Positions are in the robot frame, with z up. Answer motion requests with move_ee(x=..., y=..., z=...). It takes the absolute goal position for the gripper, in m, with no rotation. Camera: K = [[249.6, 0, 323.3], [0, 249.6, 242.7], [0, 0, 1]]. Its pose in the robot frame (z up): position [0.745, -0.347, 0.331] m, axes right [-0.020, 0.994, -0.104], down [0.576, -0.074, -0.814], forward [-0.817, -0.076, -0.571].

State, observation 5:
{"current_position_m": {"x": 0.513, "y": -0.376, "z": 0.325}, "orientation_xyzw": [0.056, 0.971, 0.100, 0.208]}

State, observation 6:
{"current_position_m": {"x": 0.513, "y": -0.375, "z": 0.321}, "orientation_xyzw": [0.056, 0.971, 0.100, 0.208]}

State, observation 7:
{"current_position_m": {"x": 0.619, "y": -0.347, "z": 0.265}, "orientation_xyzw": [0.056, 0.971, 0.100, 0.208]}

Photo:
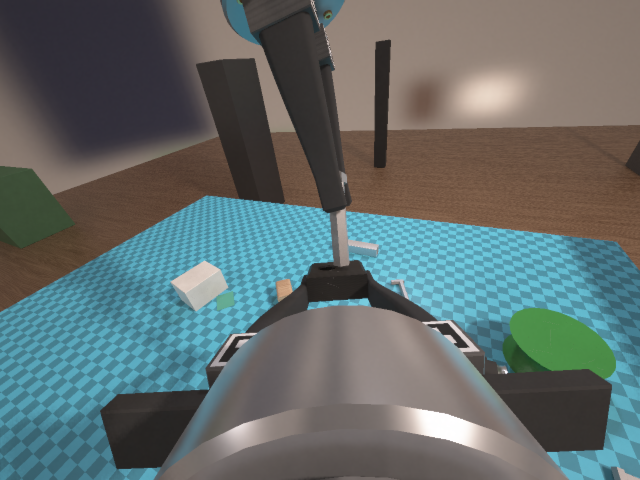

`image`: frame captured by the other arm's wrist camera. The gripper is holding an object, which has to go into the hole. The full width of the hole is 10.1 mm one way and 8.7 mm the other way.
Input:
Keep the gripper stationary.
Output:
move_ee(x=0.619, y=-0.347, z=0.265)
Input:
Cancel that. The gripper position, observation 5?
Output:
{"x": 0.513, "y": -0.376, "z": 0.325}
